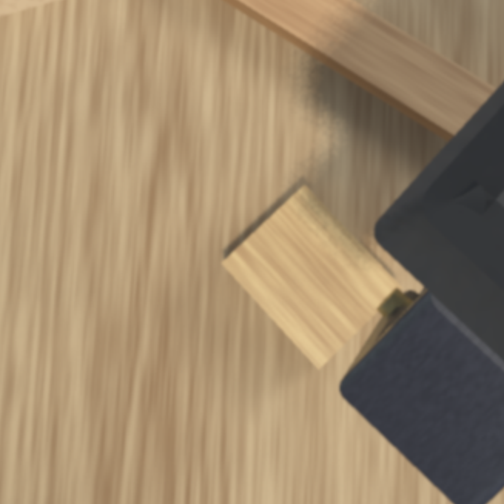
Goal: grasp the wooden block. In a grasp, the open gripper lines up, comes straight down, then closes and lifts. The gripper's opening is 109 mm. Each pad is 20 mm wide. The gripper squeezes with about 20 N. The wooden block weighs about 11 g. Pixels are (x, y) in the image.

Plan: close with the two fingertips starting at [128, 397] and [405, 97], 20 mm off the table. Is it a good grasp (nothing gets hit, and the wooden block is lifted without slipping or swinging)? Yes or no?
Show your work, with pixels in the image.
Way in: clear.
Between the pads: nothing. They close 4 mm short of it.
Answer: No
